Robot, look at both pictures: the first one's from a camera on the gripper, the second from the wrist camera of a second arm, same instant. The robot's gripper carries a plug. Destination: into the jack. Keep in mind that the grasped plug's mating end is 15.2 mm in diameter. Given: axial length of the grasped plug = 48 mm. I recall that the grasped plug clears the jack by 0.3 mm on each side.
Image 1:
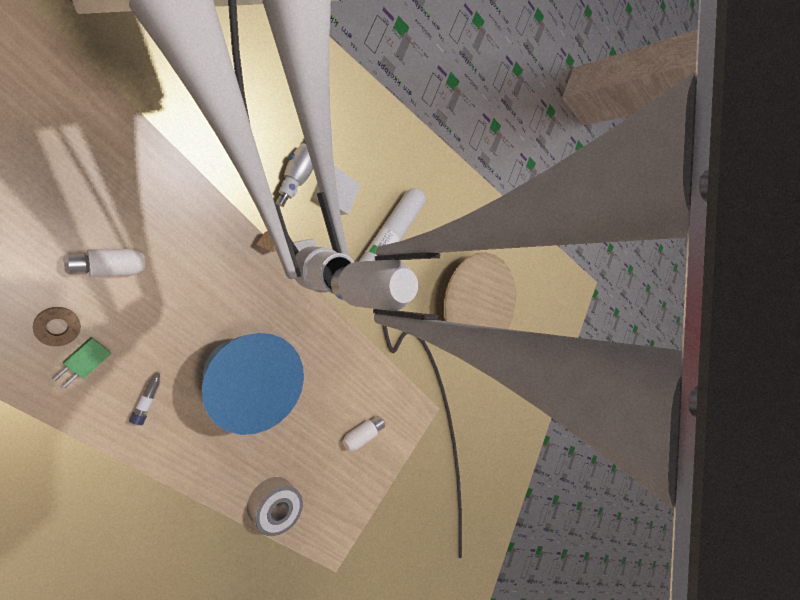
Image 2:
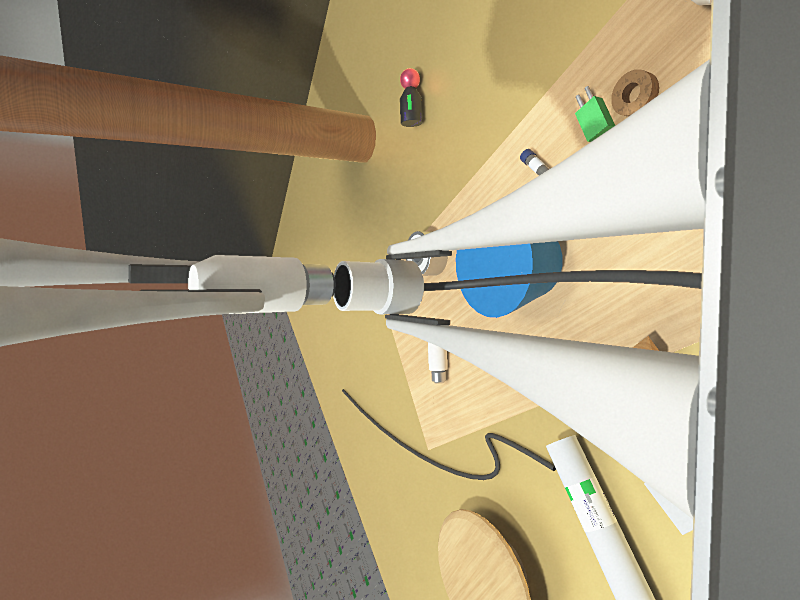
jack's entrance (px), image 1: (339, 274)
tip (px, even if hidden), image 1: (344, 283)
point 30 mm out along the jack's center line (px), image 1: (372, 282)
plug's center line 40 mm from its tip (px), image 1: (391, 285)
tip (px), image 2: (328, 284)
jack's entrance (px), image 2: (342, 285)
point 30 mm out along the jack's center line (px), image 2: (261, 284)
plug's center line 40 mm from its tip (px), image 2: (220, 284)
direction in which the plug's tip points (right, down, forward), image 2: [0.80, -0.02, 0.61]
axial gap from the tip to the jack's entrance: 4 mm
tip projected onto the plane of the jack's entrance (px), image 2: (337, 284)
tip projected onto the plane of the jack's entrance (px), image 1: (340, 282)
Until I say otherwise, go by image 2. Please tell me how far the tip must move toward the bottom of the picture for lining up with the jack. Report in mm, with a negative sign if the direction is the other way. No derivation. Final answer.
0
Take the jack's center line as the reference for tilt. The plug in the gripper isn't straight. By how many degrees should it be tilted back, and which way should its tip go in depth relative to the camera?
6.4°, tip toward the camera
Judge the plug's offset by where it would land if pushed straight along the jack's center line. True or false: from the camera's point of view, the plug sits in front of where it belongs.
False
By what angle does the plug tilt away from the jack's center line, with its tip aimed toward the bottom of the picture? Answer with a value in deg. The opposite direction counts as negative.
-1.2
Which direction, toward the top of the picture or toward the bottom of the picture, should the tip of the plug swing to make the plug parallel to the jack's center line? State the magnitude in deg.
down, 1.2°
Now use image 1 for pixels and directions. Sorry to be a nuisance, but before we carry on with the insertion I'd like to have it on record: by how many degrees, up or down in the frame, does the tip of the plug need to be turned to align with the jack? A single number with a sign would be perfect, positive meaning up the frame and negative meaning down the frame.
+6.1°
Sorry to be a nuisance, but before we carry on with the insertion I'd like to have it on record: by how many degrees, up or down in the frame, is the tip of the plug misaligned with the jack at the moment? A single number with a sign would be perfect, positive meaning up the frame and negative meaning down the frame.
-6.1°
